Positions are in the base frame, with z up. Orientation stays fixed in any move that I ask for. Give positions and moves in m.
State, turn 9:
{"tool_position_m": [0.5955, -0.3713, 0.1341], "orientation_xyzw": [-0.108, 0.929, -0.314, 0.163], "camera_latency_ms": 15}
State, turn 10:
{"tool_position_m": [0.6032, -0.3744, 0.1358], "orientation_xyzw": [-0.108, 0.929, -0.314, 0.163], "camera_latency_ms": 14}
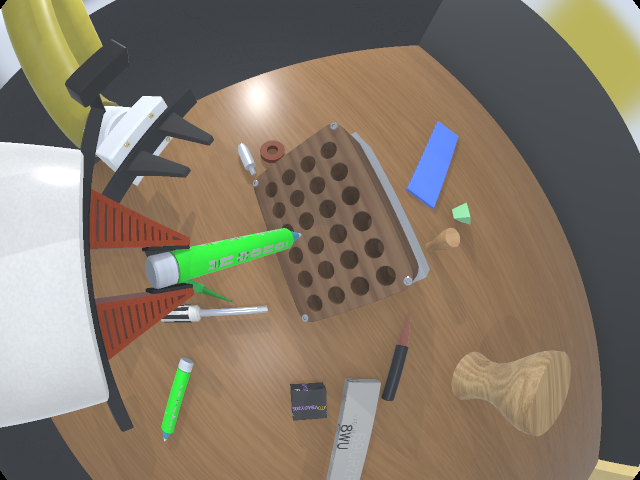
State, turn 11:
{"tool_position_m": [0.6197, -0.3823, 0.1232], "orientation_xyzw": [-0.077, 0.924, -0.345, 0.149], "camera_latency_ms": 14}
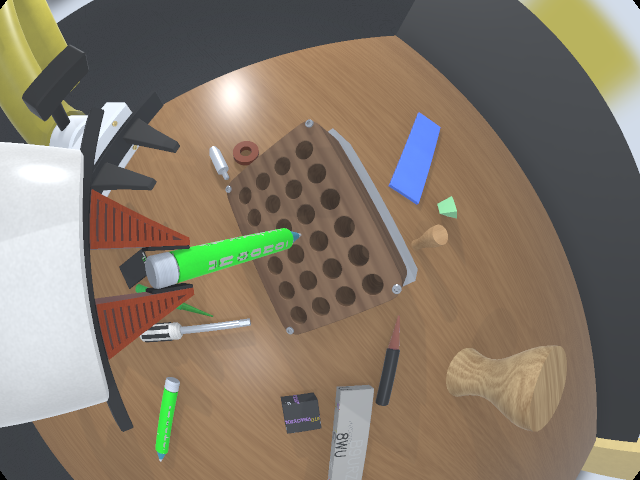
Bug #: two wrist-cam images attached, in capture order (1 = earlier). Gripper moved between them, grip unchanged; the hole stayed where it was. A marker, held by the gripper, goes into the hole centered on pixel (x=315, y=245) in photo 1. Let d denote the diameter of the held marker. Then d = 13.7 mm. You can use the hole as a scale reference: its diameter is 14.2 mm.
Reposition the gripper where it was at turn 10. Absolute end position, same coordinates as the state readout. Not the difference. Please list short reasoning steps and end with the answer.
Now at [0.6197, -0.3823, 0.1232]
Move by [-0.0165, 0.0079, 0.0126]
x: 0.6197 - 0.0165 = 0.6032
y: -0.3823 + 0.0079 = -0.3744
z: 0.1232 + 0.0126 = 0.1358
Final answer: [0.6032, -0.3744, 0.1358]
